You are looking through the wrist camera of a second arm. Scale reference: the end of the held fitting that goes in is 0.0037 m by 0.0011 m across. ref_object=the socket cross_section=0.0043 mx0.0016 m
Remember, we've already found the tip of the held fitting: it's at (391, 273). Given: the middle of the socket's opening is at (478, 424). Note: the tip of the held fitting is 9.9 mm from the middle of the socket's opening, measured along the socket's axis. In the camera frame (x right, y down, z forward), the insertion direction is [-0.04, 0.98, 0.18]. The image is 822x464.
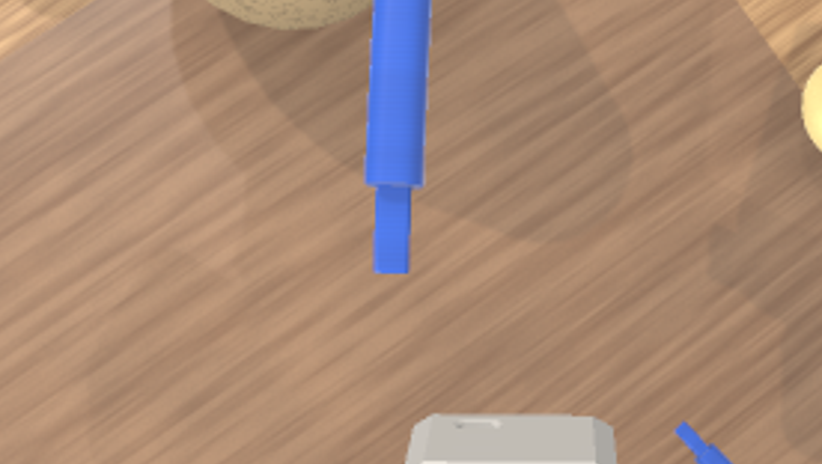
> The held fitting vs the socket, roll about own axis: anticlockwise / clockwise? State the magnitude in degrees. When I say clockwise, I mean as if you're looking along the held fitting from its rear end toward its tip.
Hard to tell from this view: probably between 14° clockwise and 25° anticlockwise. A closer look or another angle would help.
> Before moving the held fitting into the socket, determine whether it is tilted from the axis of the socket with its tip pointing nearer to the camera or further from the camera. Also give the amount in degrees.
18° nearer
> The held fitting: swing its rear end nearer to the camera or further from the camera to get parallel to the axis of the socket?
Nearer
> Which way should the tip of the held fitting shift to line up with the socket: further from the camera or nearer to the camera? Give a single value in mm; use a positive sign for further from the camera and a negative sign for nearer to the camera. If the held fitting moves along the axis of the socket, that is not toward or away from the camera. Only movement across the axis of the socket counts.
-17.0
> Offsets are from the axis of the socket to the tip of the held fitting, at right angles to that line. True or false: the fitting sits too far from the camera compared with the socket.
True
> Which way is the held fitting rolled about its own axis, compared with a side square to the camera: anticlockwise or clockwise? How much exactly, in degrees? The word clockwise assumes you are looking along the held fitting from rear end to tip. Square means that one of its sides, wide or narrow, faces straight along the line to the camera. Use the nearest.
Hard to tell from this view: somewhere between 21° clockwise and 18° anticlockwise. I'd look again from closer, or from another side.
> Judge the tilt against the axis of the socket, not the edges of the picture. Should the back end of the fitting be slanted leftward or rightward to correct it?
It should be slanted leftward.
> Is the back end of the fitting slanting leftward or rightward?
It slants rightward.
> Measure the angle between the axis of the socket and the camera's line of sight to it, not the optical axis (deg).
67
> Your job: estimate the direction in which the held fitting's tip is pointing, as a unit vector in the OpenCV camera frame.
[-0.01, 0.99, -0.14]
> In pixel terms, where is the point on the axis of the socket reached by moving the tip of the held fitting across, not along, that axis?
(477, 324)
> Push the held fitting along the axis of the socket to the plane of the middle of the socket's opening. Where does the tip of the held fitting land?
(393, 363)
